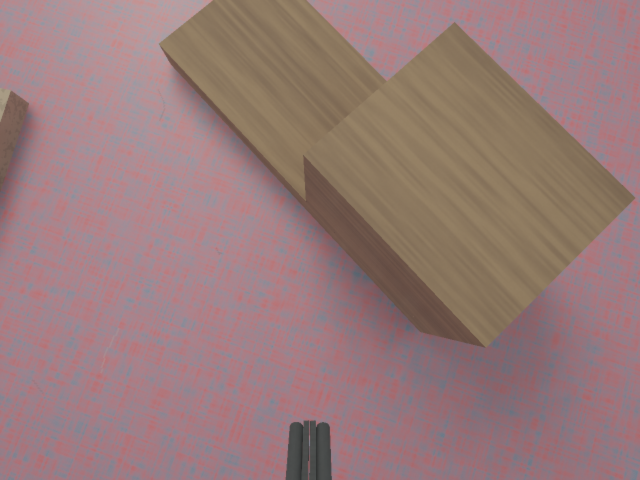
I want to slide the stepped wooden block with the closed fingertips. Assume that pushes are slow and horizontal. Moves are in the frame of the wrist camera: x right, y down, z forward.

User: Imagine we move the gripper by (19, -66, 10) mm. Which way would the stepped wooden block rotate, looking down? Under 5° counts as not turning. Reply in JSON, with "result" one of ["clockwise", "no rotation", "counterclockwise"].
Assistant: {"result": "no rotation"}

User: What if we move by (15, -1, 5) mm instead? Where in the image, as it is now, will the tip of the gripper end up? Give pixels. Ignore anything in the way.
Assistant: (359, 422)

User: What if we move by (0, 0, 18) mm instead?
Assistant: (310, 408)

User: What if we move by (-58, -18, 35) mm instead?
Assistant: (151, 341)
